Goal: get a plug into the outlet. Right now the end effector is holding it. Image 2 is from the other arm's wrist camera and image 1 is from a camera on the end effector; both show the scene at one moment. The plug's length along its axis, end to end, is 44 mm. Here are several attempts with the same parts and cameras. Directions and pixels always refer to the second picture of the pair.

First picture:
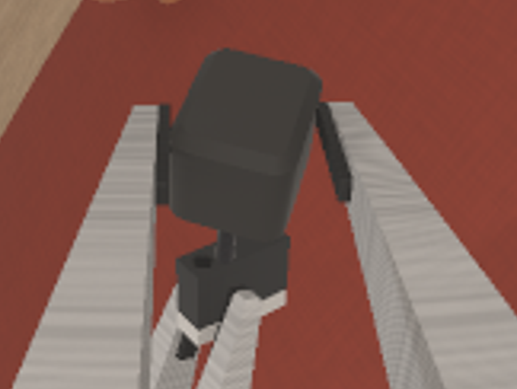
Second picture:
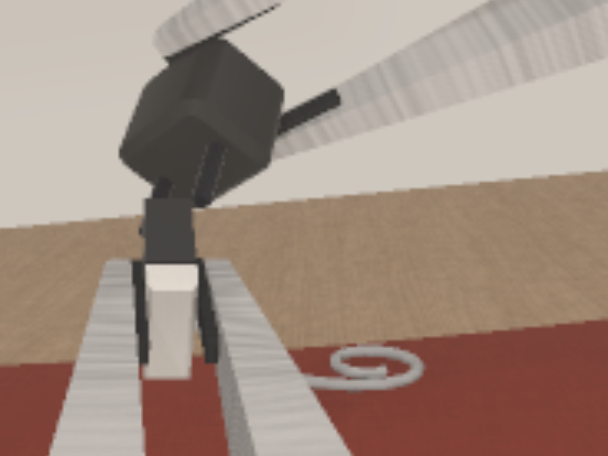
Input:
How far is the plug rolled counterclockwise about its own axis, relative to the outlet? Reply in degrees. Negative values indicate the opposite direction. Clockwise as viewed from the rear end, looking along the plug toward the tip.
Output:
38
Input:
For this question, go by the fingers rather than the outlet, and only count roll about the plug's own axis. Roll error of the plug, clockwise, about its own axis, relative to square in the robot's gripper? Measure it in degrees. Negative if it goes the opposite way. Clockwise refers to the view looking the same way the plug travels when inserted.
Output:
19
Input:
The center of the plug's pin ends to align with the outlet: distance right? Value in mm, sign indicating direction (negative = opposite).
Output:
-2.0
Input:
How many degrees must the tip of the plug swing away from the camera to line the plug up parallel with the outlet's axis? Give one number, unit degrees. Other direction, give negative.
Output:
-8
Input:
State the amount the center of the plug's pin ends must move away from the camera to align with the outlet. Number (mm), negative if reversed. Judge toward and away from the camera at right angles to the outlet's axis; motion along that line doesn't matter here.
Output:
0.8
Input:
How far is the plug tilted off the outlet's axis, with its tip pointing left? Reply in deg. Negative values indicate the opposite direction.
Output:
17
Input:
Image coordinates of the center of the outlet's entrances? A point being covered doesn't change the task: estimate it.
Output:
x=165, y=249
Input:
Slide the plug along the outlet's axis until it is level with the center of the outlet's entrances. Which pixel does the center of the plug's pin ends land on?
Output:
x=174, y=246

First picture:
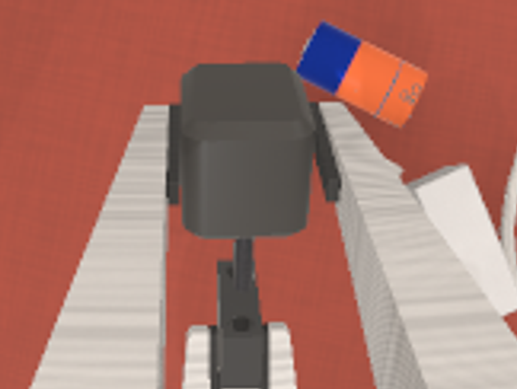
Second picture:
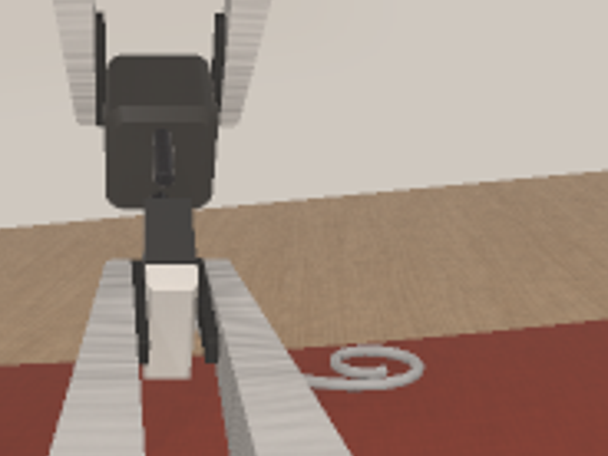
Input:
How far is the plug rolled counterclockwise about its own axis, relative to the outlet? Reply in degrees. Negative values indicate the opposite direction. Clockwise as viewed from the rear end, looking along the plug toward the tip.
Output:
0
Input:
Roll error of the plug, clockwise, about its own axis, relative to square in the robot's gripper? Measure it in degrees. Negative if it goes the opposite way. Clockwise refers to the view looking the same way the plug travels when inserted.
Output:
0
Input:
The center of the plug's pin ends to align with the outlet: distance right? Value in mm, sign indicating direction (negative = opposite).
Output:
0.0
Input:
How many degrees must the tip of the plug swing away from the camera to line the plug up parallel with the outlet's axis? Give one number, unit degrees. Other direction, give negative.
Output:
0
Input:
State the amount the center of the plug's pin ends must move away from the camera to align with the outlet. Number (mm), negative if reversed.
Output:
0.0
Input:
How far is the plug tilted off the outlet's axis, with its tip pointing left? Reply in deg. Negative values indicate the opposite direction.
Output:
0
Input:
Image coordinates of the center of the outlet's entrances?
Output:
x=165, y=249
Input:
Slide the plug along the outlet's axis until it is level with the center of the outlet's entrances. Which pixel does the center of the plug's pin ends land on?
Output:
x=165, y=249

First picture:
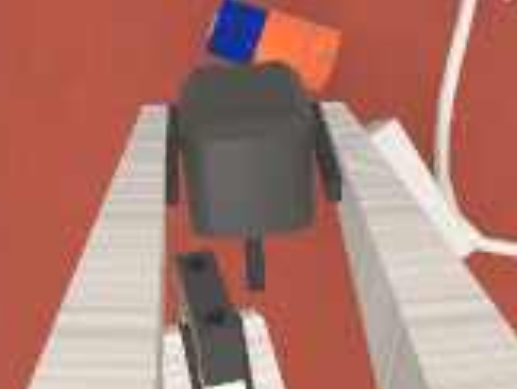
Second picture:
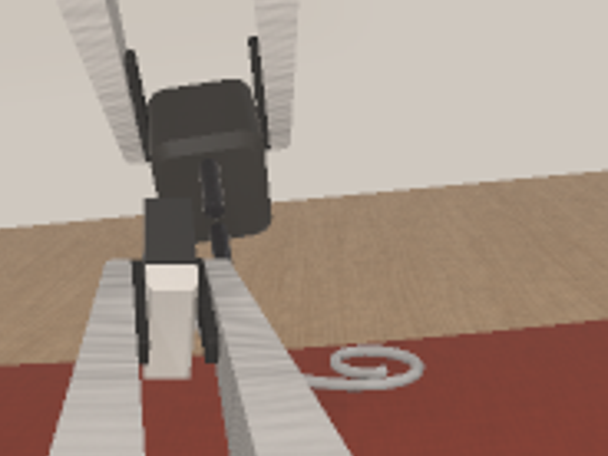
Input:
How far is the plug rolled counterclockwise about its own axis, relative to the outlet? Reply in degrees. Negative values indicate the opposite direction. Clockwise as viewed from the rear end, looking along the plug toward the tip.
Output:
-11
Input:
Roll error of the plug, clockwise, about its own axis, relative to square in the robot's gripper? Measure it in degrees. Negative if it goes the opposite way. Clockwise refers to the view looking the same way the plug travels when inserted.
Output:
0
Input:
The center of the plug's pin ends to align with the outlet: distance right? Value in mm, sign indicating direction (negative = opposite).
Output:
-11.7
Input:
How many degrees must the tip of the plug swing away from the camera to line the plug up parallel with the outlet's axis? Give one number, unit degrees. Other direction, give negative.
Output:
2
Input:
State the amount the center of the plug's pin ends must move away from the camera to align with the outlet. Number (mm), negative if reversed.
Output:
-3.7
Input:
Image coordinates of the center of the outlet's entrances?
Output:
x=165, y=249
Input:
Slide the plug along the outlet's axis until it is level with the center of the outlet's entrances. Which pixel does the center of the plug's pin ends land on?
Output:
x=221, y=256

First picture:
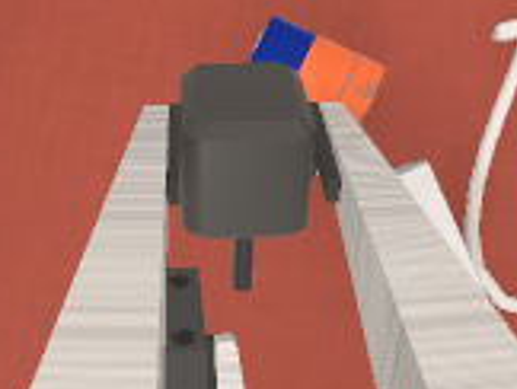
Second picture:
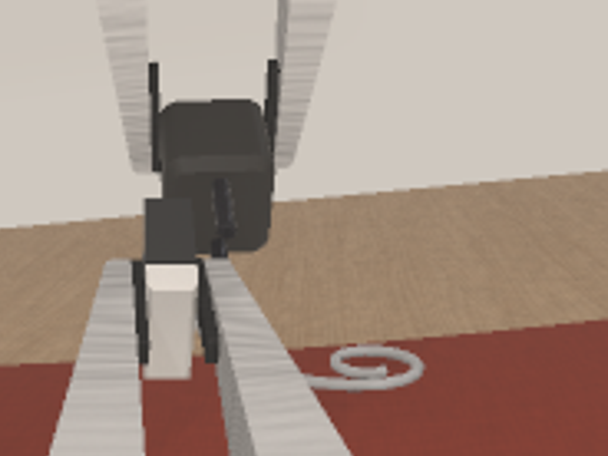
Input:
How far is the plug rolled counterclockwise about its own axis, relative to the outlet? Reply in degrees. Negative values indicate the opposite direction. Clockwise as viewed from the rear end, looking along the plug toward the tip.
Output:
-3
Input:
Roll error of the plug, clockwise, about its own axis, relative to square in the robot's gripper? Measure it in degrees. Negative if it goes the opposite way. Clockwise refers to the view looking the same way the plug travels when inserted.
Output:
0
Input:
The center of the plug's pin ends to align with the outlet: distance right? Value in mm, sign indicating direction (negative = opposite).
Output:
-12.7
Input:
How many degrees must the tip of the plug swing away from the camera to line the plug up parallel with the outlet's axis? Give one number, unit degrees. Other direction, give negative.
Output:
0
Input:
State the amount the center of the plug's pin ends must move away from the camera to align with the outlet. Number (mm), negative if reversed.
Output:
-11.2
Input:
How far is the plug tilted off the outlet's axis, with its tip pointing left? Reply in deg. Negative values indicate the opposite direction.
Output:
0
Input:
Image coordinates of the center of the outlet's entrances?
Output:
x=165, y=249
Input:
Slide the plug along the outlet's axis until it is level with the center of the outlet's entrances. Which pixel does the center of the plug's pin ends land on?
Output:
x=227, y=280
